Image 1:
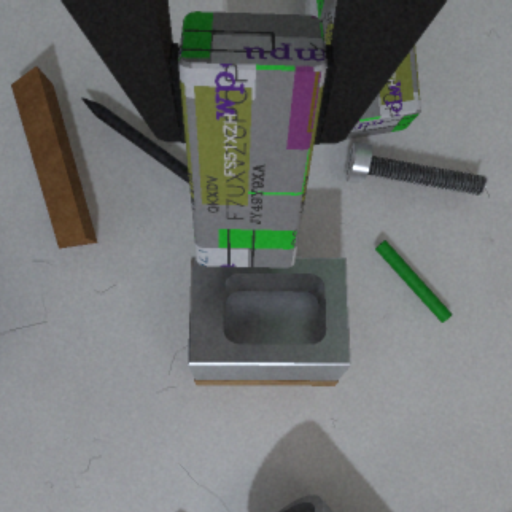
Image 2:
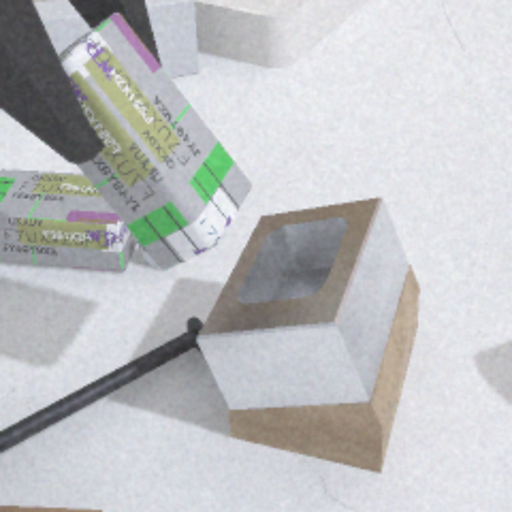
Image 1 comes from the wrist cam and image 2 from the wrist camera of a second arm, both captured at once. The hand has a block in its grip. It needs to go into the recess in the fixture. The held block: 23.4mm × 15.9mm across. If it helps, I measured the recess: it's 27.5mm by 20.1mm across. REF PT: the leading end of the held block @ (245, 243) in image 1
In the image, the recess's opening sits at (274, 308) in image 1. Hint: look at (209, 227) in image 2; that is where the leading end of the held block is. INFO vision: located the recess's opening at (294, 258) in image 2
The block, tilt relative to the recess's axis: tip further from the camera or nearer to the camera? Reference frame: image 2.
Nearer
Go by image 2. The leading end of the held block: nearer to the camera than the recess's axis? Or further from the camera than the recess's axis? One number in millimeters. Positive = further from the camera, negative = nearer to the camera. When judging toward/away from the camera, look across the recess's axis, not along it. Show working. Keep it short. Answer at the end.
Image 2: tip at (209, 227), recess at (294, 258)
Image 1: tip at (245, 243), recess at (274, 308)
Let g be the gap along the axis, d the offset away from image 2's camera, and s the offset to the right in image 2
s ≈ -13.4 mm
In image 2 it looks 12.7 mm out along the axis: 0.86 g + 0.5 d + 0.02 s = 12.7
In image 1 it looks -9.5 mm across the axis (right is positive): 0.76 d + 0.66 s = -9.5
Solving: g = 15.6 mm, d = -0.9 mm
Answer: -0.9
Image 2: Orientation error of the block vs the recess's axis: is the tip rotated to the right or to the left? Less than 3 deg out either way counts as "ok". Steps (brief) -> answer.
Tip at (209, 227)
30 mm back along its center line: (119, 113)
If it were straight, that would be at (150, 101)
The difference has a component of 34.7 px to the left
At about 5.09 px/mm, that's 34.7 / 5.09 = 6.8 mm
Its tail end leans asin(6.8 / 30) = 13° that way, so its tip points to the right
Answer: Right
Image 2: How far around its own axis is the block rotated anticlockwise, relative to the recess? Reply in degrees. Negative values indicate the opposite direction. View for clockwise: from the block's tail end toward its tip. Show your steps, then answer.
Across its tip, its midline runs from (183, 240) to (235, 214)
Matched to the recess, that would run from (183, 240) to (235, 214)
So it's rolled about 0°
Answer: 0
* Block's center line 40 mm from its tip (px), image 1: (251, 76)
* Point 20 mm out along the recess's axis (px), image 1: (279, 277)
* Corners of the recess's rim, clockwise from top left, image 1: (224, 273), (324, 273), (326, 344), (223, 343)
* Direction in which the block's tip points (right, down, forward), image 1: [-0.02, 0.47, 0.88]
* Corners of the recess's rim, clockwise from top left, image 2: (271, 227), (352, 215), (320, 295), (231, 305)
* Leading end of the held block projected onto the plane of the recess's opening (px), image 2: (237, 287)
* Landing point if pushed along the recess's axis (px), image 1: (245, 270)
